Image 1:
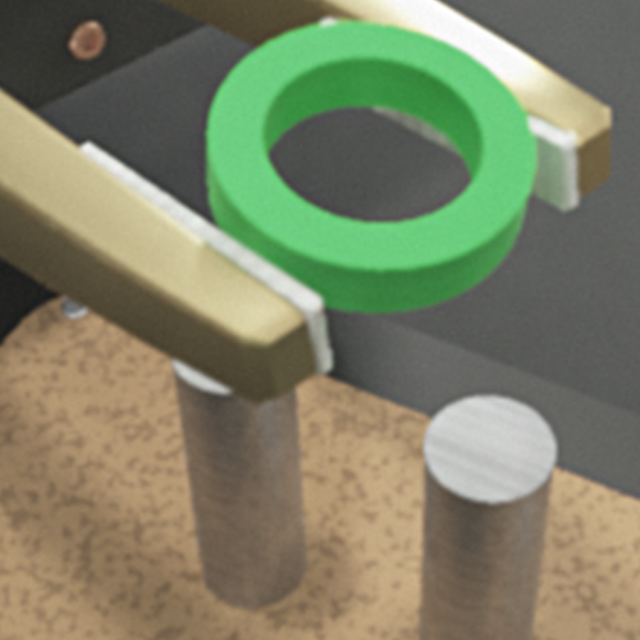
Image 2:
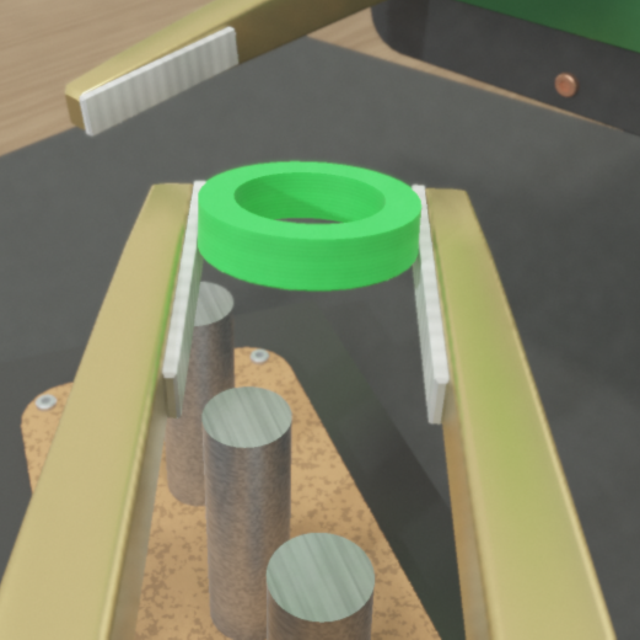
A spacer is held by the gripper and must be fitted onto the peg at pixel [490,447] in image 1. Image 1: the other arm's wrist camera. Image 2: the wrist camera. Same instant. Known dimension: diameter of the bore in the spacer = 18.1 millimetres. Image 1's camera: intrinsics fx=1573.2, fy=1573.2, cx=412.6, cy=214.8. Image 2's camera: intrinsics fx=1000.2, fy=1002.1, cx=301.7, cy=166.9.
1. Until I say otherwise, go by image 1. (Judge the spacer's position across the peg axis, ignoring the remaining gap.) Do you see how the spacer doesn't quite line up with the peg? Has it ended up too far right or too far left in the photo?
It's ended up too far left.

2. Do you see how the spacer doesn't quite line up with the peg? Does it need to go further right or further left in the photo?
It needs to go further right.

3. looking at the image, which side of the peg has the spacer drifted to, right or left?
left

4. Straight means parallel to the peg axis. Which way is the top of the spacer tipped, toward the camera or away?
toward

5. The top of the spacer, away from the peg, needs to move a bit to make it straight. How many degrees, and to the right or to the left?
5° to the left

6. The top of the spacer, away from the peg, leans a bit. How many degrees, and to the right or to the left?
5° to the right
